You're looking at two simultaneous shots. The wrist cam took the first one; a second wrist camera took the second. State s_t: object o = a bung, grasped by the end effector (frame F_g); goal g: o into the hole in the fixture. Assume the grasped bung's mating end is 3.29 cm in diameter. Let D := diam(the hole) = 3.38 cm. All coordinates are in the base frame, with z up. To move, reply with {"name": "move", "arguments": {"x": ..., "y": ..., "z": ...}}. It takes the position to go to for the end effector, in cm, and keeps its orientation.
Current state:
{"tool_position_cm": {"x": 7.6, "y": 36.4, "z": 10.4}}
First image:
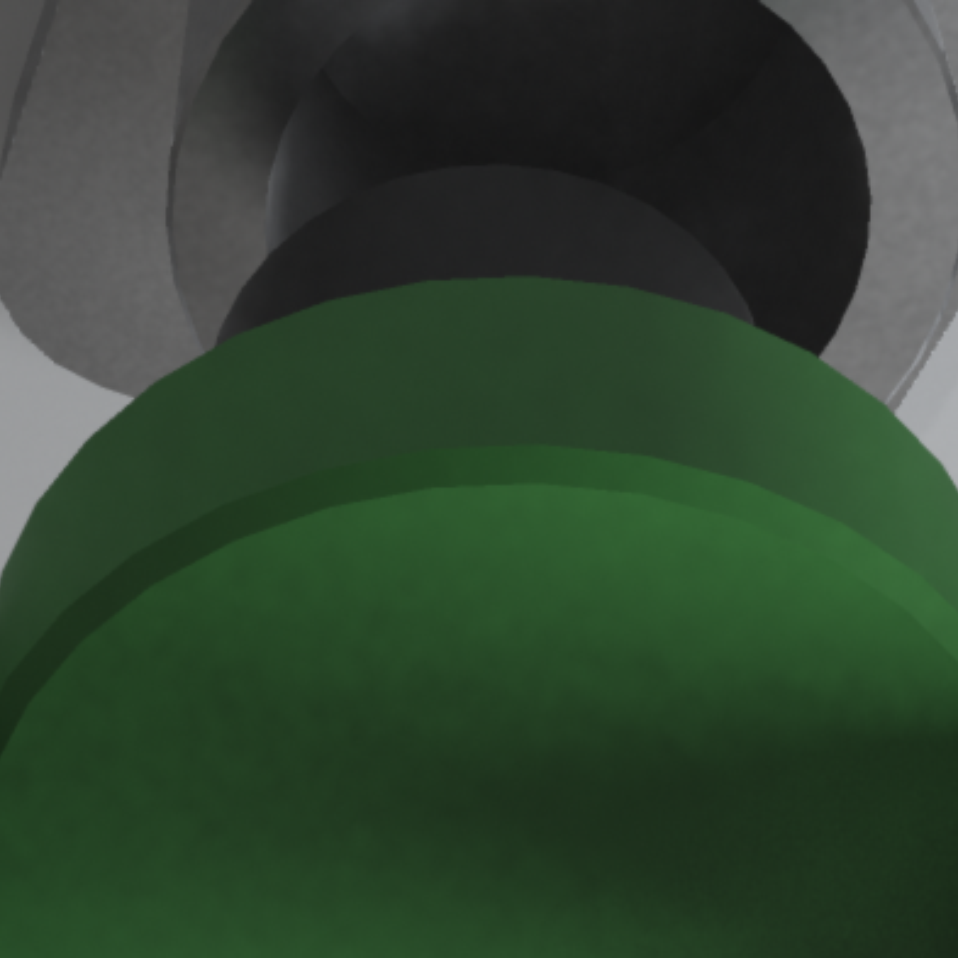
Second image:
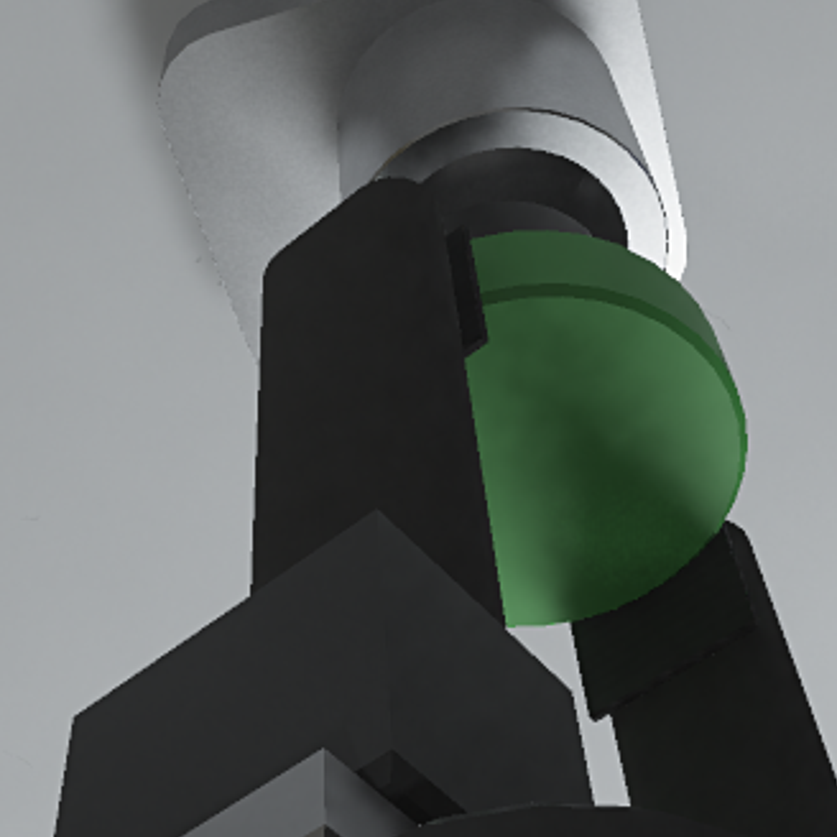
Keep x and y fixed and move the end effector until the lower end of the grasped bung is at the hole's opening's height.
{"name": "move", "arguments": {"x": 7.6, "y": 36.4, "z": 8.5}}

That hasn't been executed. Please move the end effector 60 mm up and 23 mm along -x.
{"name": "move", "arguments": {"x": 5.3, "y": 36.4, "z": 16.4}}
